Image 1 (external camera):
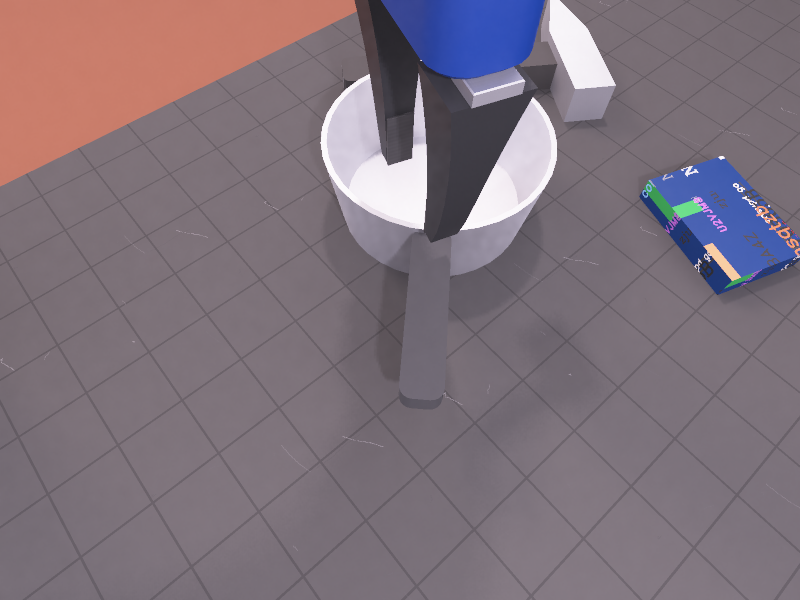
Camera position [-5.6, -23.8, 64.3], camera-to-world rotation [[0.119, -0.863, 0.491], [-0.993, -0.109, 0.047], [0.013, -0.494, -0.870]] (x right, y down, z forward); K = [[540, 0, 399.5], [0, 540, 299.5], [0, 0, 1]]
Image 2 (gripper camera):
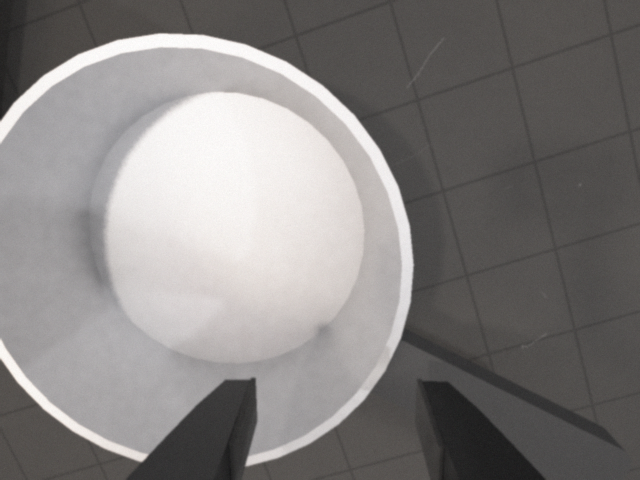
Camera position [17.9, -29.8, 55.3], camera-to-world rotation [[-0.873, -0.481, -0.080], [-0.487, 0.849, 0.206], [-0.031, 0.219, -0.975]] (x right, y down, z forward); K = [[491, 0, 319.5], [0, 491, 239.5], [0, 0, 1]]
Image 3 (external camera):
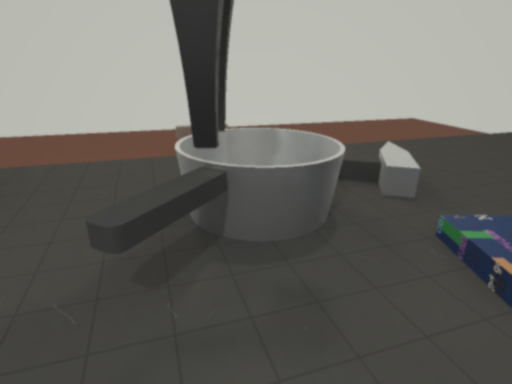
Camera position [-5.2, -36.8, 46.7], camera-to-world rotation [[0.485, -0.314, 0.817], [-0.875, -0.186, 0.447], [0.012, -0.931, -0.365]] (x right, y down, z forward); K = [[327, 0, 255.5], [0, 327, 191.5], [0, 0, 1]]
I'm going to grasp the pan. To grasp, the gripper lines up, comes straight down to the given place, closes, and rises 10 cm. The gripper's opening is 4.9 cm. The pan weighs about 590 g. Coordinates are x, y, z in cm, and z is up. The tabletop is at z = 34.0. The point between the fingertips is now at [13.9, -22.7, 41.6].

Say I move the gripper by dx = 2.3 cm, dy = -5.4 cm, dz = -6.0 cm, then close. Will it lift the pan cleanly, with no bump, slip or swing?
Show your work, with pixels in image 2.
Open fingertips: [291, 190] and [413, 189]
Their height above the table: 1.6 cm
Way in: clear.
The fingers overlap it by 4.6 cm from their tips.
Width at the pads: 1.4 cm
Once gripped, the pads press on it about 10° from head-on.
Weight: about 590 g
Center of mass: [227, 252], 6.4 cm horizontally from the middle of where it's gripped
That's more twist than the pads can resist.
Answer: No

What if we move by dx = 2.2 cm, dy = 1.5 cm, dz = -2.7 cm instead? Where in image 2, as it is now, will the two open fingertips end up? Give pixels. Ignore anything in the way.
[196, 364] and [330, 365]

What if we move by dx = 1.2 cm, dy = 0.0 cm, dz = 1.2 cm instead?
[213, 402] and [385, 403]
